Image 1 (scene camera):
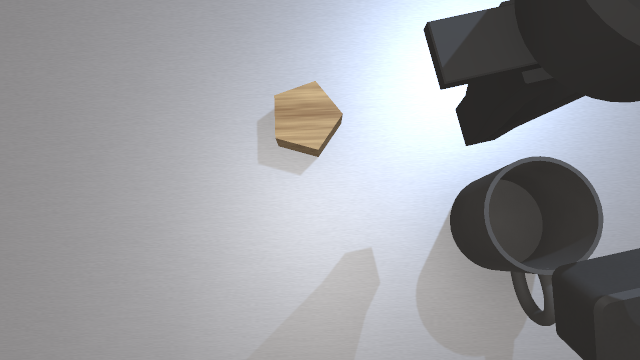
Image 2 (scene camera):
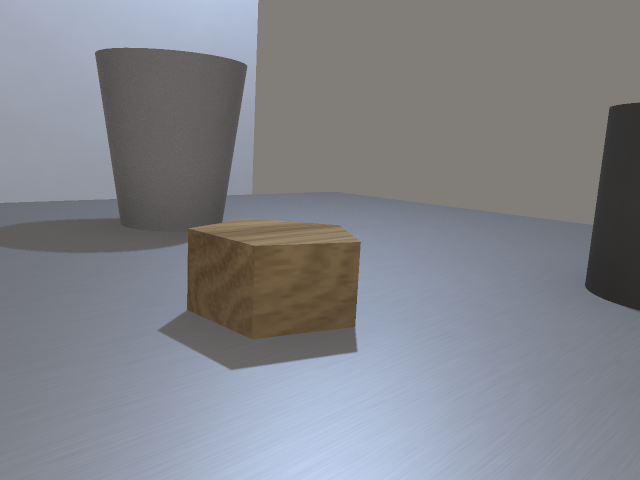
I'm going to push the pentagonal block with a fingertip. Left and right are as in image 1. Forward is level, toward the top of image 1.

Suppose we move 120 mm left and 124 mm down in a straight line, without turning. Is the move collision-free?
No
